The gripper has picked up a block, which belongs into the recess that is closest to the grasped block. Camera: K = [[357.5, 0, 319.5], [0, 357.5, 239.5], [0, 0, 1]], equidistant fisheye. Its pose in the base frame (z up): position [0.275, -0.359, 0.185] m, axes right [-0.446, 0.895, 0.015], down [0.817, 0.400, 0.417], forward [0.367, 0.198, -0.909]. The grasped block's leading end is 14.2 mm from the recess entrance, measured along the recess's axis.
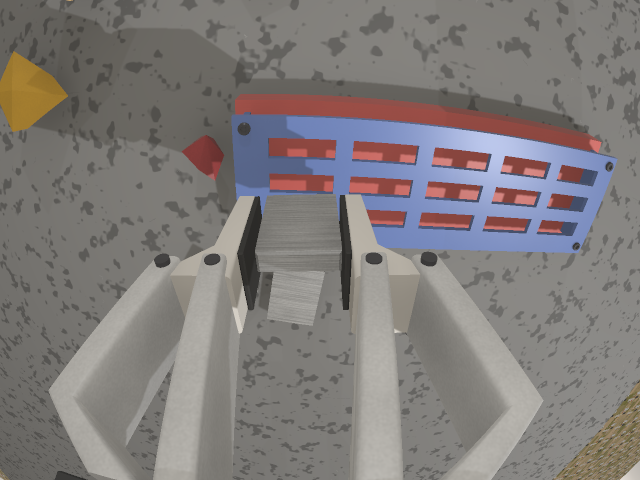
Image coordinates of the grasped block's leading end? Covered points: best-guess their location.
[301, 202]

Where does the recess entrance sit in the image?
[301, 183]

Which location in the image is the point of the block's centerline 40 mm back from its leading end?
[298, 261]

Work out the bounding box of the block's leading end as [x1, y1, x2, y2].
[269, 194, 333, 210]

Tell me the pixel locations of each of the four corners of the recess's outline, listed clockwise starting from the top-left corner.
[268, 173], [334, 175], [332, 194], [269, 192]

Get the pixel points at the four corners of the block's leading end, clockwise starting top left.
[269, 196], [333, 194], [333, 208], [271, 210]

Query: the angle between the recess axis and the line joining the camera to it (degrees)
26 degrees

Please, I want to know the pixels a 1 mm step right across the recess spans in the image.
2.2

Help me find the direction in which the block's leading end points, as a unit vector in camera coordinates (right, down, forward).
[-0.02, -0.58, 0.82]

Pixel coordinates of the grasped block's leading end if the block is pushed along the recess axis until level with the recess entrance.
[302, 187]

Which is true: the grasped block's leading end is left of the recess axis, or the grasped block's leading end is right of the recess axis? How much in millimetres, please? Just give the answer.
Right, 0.9 mm

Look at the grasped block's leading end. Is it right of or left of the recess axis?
Right

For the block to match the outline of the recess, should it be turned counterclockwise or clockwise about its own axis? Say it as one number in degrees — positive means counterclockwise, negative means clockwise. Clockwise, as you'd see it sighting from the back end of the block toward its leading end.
-3

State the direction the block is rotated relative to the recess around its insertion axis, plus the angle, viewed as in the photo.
counterclockwise, 3°

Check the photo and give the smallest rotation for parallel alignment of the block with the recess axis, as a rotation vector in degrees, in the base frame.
[1, 0, 0]

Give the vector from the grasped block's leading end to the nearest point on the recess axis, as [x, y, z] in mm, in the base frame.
[-1.2, -1.4, 0.3]

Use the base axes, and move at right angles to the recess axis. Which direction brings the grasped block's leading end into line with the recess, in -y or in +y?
-y

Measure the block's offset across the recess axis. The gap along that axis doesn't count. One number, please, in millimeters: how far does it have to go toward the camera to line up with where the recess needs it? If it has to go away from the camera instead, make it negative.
+1.7 mm

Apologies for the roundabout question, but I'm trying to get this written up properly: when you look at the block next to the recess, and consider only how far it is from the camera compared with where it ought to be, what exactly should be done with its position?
Move it closer to the camera

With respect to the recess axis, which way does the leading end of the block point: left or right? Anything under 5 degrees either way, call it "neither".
neither

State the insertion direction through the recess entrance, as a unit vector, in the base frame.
[-0.17, -0.07, -0.98]
